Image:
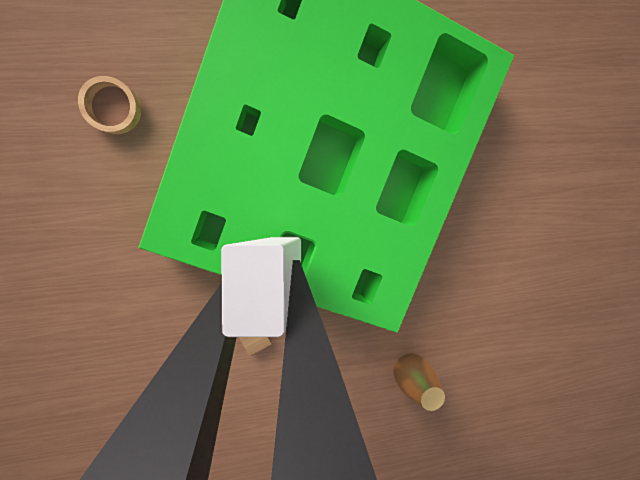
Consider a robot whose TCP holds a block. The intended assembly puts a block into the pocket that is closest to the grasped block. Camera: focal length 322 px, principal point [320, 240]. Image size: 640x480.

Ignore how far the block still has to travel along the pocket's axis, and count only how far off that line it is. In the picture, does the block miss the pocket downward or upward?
It misses upward in the picture.
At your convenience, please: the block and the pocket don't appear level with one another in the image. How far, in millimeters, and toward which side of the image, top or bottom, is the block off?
Toward the top, 2.6 mm
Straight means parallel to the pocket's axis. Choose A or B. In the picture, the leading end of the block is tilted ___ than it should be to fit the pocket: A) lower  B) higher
A
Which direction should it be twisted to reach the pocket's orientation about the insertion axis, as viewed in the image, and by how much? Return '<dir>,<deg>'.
clockwise,21
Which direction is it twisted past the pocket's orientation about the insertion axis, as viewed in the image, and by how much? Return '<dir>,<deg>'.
counterclockwise,21
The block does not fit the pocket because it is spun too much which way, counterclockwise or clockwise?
counterclockwise
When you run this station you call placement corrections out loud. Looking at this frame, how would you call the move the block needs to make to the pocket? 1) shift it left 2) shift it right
2
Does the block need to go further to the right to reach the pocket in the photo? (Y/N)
Y
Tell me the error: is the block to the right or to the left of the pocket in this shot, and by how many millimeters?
To the left, 5.4 millimeters
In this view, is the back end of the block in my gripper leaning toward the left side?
Yes
